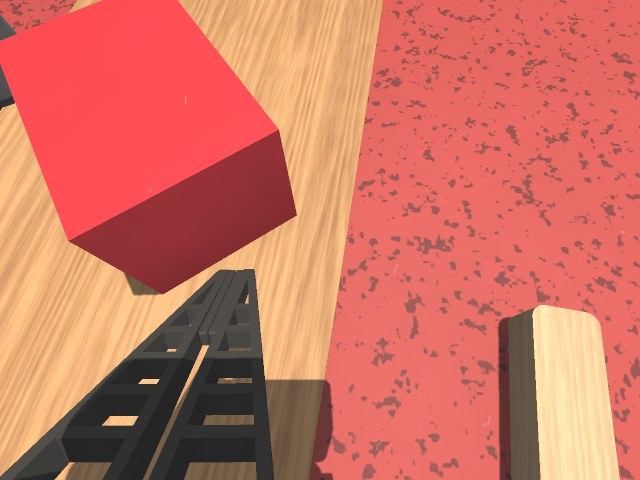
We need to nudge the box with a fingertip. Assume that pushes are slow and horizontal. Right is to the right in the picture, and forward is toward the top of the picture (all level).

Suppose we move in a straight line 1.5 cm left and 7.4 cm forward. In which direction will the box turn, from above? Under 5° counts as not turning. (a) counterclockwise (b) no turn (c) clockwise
a
